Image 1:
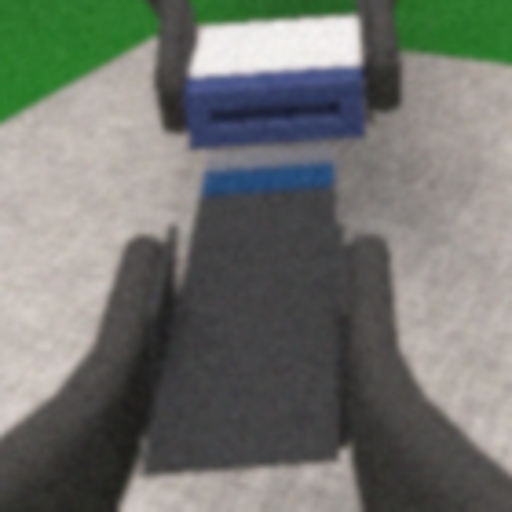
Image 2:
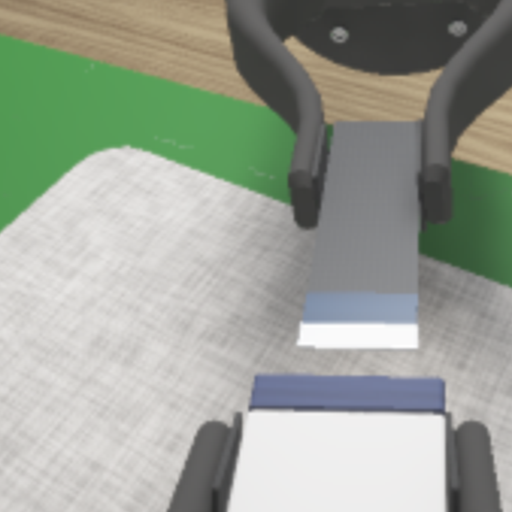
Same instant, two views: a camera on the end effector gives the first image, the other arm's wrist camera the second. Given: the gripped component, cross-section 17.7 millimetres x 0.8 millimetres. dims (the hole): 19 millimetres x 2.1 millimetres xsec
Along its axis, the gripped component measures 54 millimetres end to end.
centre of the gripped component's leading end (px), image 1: [271, 153]
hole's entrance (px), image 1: [275, 114]
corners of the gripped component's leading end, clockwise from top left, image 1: [207, 155], [334, 146], [335, 151], [207, 161]
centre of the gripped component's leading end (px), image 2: [357, 348]
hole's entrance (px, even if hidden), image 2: [350, 397]
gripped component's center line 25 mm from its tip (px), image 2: [368, 225]
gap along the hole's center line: 8.8 mm
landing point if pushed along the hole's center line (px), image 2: [352, 402]
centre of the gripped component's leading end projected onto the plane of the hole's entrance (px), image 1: [274, 122]
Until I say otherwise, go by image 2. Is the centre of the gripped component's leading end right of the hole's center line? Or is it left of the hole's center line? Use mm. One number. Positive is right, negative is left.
0.3
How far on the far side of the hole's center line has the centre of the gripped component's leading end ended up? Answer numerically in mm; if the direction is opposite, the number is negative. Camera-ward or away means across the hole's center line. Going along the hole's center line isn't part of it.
1.1
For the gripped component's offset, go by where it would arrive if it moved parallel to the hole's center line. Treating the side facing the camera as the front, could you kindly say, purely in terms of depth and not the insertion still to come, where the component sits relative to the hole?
Behind it
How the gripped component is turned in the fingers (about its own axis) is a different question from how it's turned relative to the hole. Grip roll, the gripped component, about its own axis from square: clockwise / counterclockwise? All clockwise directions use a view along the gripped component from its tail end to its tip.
counterclockwise
